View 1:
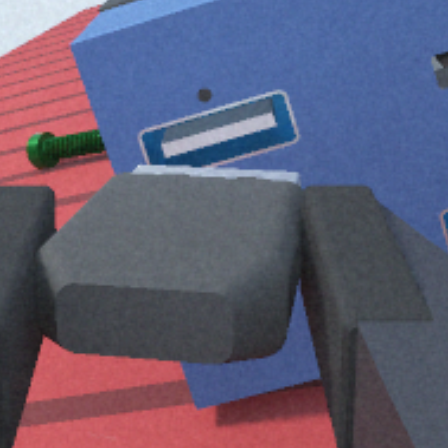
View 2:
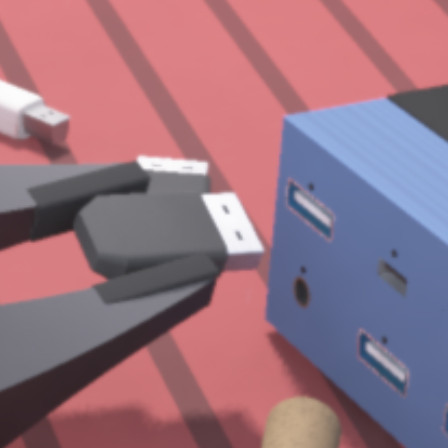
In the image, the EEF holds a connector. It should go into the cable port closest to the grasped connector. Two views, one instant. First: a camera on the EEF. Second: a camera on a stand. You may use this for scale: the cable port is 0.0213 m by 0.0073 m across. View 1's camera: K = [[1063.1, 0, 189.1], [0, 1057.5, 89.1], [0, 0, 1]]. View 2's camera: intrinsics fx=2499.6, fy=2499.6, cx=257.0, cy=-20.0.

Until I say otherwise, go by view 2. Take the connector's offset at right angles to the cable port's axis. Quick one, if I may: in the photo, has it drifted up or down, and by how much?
Down, 2.1 mm

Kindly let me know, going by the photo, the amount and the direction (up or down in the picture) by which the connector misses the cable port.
Down, 2.1 mm

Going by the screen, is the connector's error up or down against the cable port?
The error is down on the screen.

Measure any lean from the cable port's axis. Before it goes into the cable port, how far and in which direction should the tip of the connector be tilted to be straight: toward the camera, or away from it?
2° away from the camera

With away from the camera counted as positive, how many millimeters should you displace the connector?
-1.5 mm

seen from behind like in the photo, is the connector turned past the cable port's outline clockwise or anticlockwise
clockwise

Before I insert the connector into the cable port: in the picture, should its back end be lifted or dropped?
Dropped

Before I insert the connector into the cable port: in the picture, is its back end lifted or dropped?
Lifted
